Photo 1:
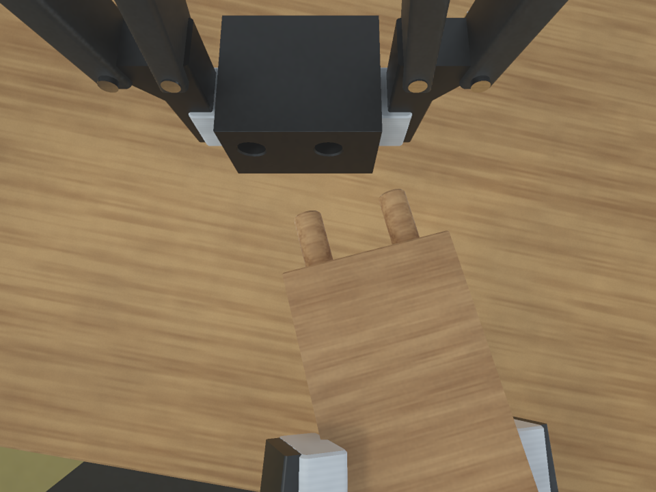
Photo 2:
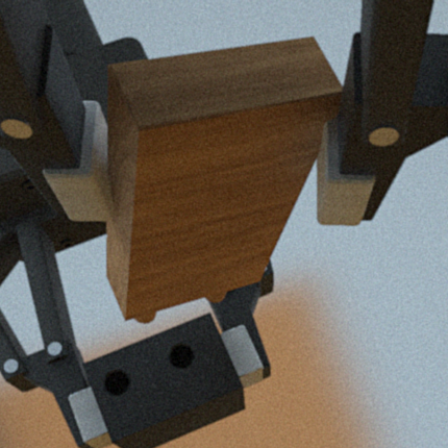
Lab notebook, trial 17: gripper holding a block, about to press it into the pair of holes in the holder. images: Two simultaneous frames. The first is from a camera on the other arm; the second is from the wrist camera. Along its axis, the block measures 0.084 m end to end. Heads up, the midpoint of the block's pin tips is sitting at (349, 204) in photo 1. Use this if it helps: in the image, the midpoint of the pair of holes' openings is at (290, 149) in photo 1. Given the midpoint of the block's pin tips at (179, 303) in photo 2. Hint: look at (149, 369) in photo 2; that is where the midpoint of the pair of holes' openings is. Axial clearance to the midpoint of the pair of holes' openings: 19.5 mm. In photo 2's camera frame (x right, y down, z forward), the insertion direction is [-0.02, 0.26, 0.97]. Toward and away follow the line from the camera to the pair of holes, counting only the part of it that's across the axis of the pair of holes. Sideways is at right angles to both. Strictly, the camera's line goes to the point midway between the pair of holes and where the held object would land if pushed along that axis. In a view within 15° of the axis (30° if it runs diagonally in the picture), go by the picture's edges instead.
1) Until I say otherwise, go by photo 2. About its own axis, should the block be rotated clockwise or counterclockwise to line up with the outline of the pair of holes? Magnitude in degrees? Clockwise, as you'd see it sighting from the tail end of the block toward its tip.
clockwise, 1°
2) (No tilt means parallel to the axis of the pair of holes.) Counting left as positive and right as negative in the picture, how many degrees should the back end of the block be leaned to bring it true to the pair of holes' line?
15°
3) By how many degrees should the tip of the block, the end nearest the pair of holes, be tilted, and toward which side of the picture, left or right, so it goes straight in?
15° to the right
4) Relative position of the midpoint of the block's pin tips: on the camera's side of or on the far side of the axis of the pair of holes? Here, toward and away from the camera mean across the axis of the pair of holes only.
far side
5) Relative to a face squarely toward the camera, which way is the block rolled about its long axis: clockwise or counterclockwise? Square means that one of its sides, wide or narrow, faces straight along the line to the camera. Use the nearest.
counterclockwise
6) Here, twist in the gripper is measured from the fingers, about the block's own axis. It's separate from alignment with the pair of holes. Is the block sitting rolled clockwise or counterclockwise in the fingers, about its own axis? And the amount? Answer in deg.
counterclockwise, 26°
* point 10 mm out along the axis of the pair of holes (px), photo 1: (289, 182)
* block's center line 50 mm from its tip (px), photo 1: (407, 408)
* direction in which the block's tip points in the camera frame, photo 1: [-0.25, -0.94, 0.24]
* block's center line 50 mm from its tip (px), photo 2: (204, 199)
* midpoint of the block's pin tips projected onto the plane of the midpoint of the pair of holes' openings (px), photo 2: (186, 325)
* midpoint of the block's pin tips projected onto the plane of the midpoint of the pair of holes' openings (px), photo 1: (348, 133)
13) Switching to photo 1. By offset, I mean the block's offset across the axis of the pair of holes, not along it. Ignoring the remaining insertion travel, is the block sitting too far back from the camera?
No.
